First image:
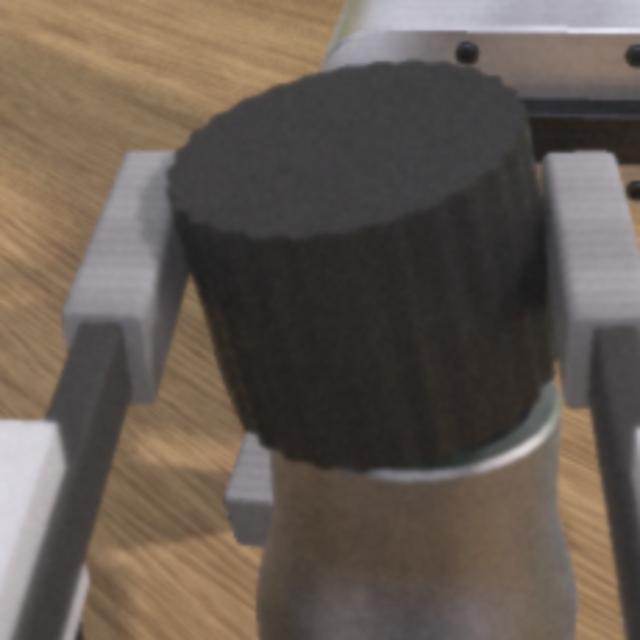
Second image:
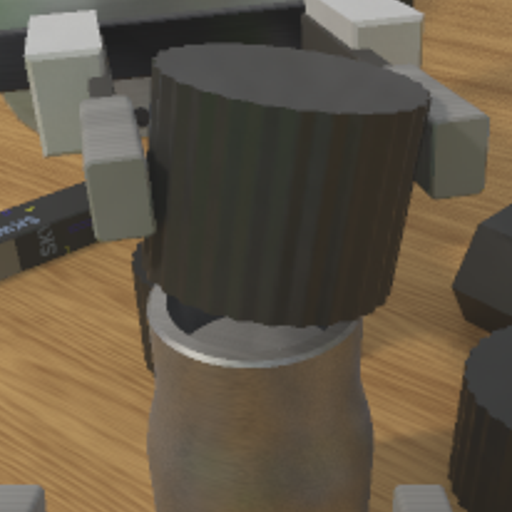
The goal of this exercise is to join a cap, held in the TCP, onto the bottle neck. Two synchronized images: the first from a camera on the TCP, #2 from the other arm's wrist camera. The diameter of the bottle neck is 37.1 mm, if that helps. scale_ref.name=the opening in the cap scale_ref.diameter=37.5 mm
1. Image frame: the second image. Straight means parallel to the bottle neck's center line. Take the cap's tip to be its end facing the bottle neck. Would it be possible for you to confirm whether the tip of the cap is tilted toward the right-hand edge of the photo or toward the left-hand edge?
It is tilted toward the left-hand edge.
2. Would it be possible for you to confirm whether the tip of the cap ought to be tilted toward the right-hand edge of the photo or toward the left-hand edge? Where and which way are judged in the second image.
It ought to be tilted toward the right-hand edge.
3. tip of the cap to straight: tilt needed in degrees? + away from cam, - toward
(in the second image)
+9°
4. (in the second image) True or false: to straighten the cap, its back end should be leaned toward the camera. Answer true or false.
true
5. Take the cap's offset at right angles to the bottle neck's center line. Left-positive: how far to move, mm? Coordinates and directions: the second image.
2 mm
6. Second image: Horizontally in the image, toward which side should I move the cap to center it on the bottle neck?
The left.
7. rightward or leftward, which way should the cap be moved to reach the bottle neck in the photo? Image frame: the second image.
leftward
